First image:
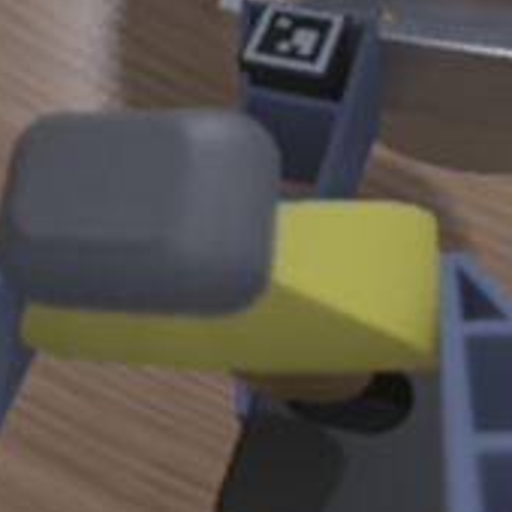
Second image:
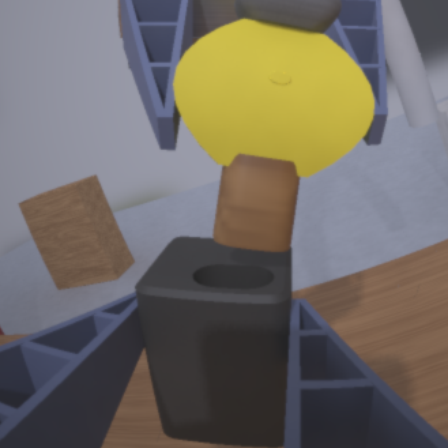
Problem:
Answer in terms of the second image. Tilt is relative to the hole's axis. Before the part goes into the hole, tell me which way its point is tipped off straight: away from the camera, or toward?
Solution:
Toward
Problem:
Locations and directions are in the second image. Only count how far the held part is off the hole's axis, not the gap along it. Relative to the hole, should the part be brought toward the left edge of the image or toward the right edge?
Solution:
It should be brought toward the left edge.
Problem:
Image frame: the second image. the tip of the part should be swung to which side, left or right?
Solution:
right
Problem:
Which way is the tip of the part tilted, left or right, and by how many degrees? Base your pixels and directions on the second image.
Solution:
Left, 9 degrees
